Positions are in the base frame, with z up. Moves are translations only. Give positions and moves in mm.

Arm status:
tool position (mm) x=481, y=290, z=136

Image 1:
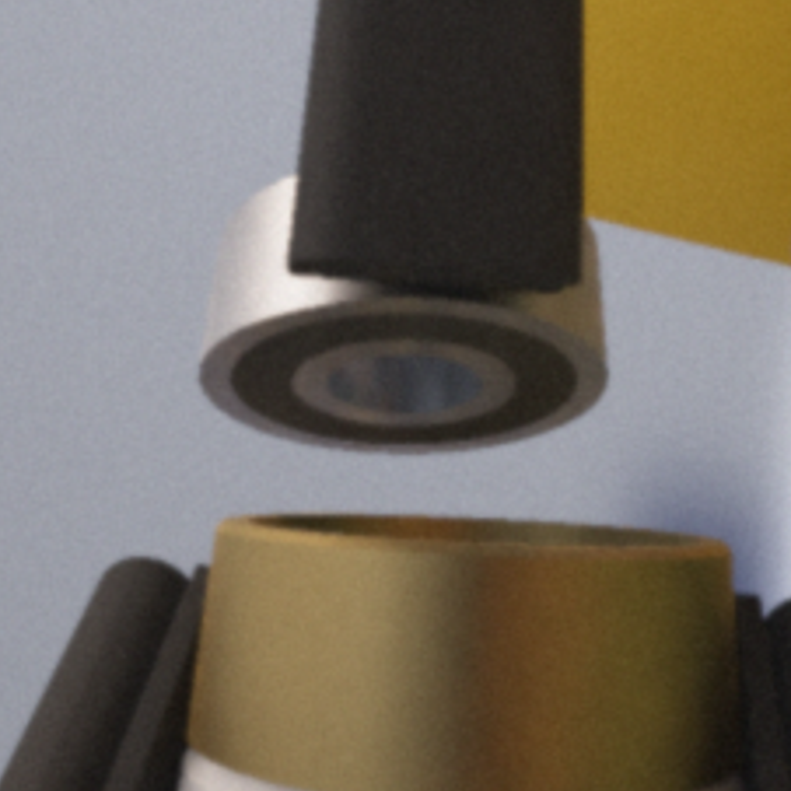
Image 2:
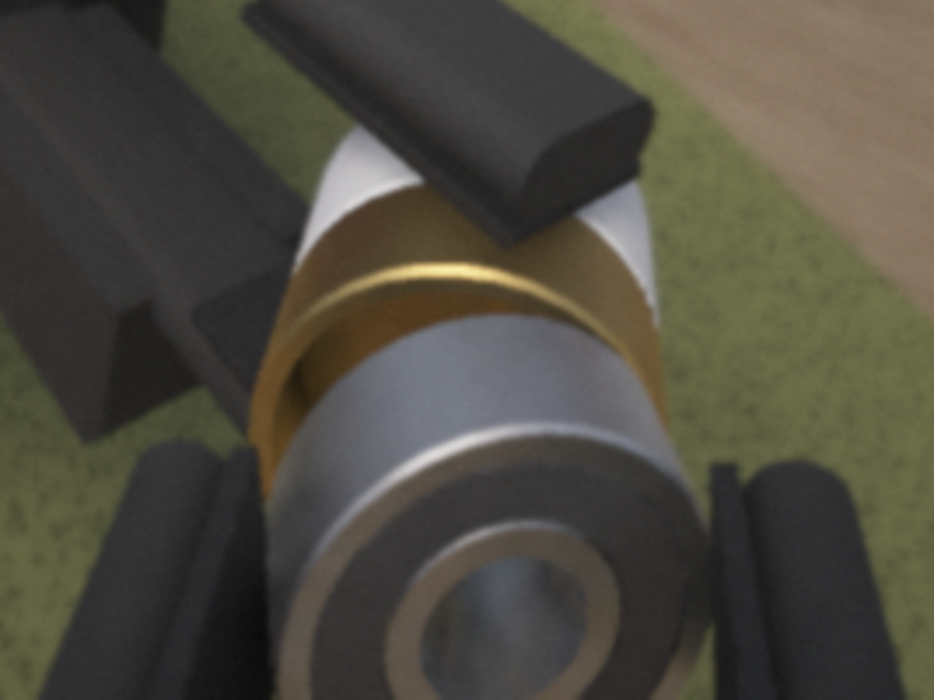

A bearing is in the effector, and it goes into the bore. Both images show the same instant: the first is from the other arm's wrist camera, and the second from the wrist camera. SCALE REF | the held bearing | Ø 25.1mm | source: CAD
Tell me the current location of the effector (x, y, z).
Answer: x=481, y=290, z=136
